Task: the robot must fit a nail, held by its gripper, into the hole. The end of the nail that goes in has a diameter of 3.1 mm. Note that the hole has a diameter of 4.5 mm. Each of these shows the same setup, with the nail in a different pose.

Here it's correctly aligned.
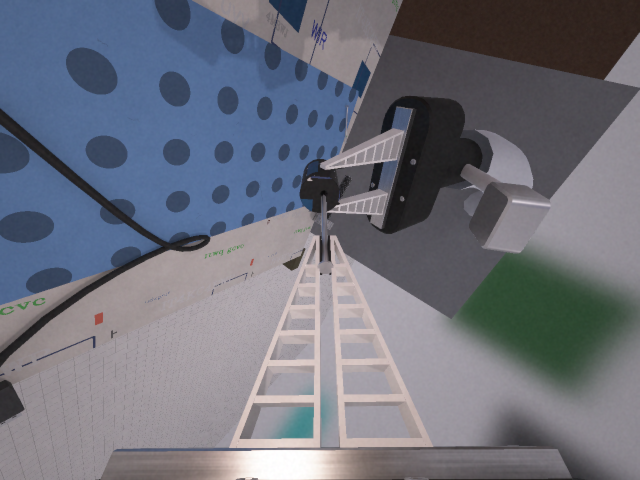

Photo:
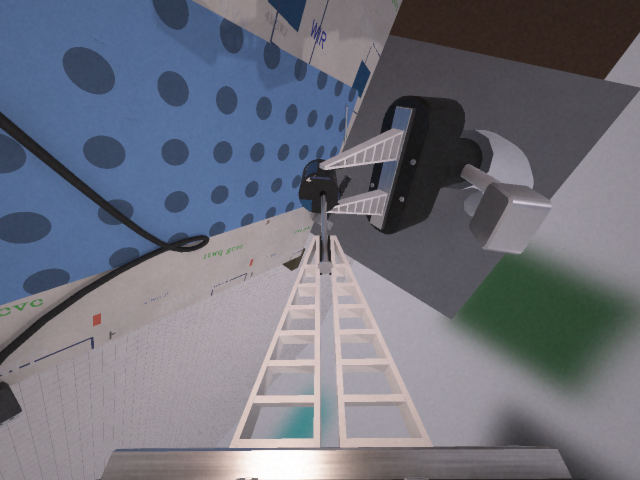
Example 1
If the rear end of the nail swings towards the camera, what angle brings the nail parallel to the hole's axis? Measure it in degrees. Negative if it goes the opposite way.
0.0

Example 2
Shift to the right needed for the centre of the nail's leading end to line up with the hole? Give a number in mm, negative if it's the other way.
-0.6

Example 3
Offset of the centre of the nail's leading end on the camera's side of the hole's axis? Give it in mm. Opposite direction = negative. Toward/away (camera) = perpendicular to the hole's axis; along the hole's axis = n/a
-0.2
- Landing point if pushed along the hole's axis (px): [323, 194]

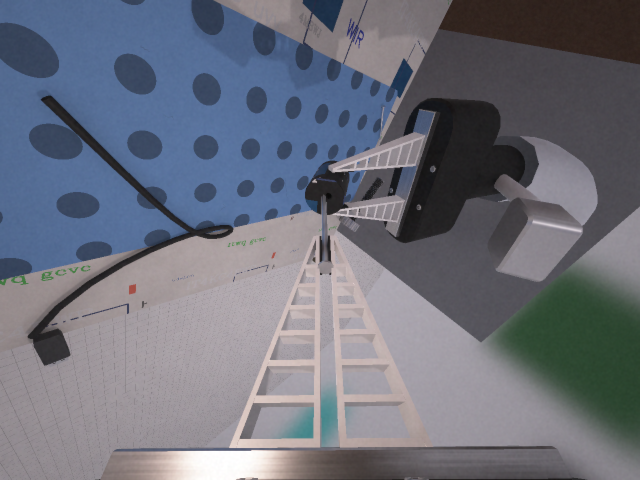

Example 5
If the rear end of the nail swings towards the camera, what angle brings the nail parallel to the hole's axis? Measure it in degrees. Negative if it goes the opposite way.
-4.0

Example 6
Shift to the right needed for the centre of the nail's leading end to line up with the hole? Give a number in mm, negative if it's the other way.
3.5
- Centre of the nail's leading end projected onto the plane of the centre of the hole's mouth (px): [323, 194]

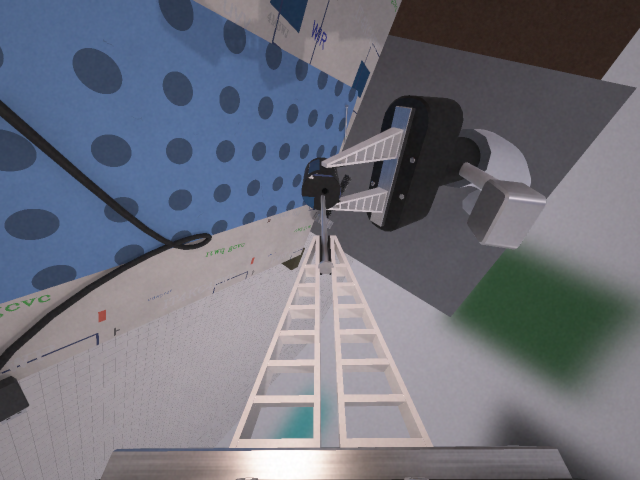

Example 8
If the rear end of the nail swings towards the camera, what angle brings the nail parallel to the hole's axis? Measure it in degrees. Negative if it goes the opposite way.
0.1

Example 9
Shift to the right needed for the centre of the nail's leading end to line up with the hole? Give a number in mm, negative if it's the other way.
1.7
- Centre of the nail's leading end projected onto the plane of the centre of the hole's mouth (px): [322, 191]

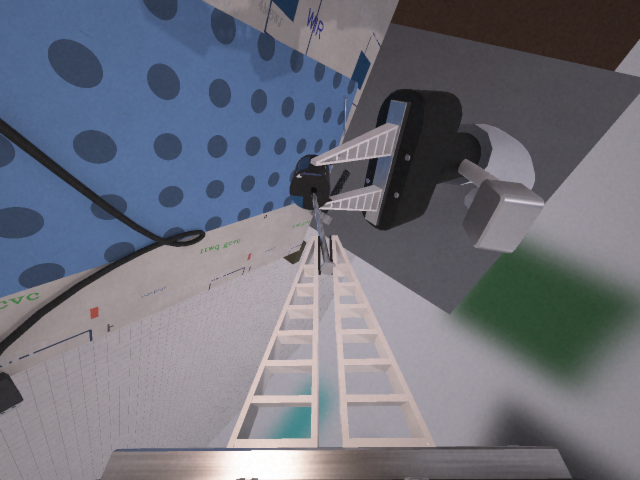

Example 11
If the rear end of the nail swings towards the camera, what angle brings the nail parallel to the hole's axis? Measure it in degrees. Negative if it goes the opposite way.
-0.7

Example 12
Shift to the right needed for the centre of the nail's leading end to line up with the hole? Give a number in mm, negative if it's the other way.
0.2

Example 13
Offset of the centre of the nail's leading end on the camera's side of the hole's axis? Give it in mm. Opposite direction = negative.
-1.4
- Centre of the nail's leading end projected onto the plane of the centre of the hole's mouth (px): [313, 192]

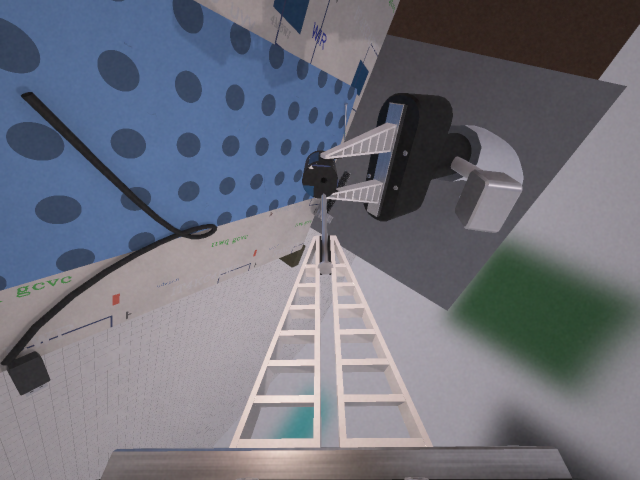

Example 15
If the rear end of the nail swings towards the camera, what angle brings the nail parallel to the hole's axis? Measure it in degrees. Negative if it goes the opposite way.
0.7

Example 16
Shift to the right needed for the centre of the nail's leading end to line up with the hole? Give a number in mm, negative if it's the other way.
0.1

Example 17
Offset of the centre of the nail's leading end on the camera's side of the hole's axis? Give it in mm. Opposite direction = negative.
0.0
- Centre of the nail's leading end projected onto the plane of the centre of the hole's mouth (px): [323, 180]
